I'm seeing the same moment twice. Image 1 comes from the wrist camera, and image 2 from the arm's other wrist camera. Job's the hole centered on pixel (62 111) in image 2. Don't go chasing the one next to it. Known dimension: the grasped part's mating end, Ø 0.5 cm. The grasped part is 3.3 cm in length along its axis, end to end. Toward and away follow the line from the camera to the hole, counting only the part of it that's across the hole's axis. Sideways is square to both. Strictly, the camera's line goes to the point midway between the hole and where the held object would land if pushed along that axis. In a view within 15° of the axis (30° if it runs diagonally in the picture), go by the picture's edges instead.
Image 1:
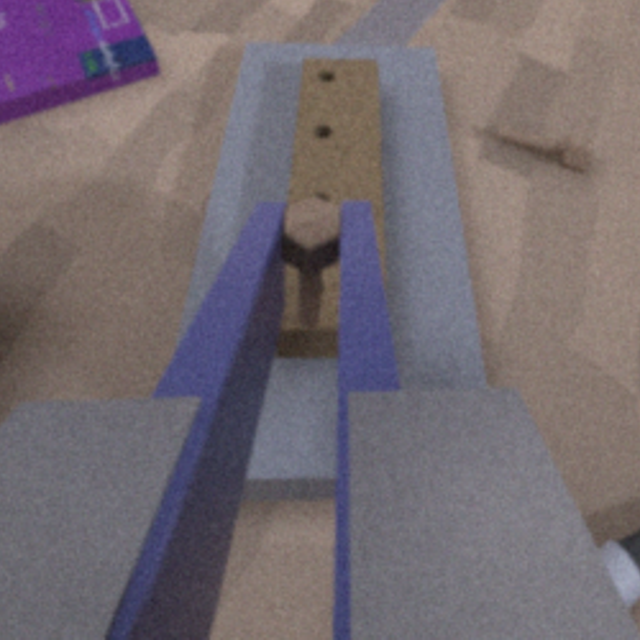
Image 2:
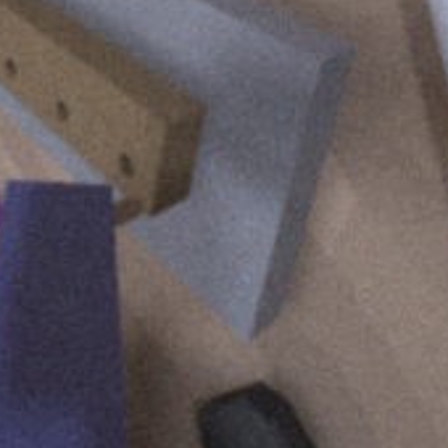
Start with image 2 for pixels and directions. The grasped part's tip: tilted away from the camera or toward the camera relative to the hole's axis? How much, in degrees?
Can't tell exactly from this view: somewhere between 12 deg toward and 21 deg away. I'd look again from closer, or from another side.
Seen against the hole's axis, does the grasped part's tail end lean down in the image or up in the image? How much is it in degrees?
Can't tell exactly from this view: probably between 24 deg up and 6 deg down. I'd look again from closer, or from another side.
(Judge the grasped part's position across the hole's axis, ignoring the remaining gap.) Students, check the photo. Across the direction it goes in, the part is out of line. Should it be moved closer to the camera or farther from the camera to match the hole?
Farther
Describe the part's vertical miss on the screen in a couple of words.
Too far down
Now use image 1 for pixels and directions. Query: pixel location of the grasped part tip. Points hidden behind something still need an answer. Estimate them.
(308, 320)
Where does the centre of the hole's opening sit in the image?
(318, 200)
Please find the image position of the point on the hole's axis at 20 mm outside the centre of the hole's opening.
(318, 151)
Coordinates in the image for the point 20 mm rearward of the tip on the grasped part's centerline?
(311, 263)
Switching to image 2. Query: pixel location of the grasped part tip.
(136, 205)
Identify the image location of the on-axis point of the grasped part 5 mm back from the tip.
(119, 213)
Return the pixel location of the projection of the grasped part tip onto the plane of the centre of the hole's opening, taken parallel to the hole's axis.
(158, 194)
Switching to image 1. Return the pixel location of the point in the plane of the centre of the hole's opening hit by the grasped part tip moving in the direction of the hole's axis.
(308, 335)
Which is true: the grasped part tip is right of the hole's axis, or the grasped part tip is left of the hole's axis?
left
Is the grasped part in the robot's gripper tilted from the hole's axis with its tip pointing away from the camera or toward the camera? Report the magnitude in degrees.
4 deg toward
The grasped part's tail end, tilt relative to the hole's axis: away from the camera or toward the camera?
away
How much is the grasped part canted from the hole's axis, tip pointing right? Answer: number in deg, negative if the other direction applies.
-2
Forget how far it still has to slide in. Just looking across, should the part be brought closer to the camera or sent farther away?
farther away
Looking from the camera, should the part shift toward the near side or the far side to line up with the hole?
Far side
